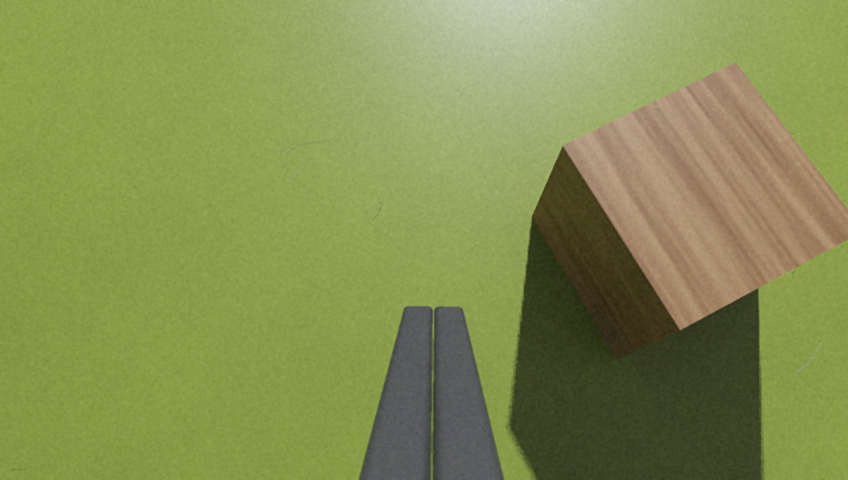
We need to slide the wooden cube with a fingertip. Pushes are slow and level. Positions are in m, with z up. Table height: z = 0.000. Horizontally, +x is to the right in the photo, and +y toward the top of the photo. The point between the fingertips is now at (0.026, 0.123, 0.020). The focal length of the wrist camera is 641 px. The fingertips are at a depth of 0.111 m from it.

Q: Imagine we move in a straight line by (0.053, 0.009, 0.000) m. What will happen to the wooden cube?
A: It slides, and turns counterclockwise by about 45° (seen from above).

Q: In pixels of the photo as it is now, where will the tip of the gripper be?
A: (733, 290)
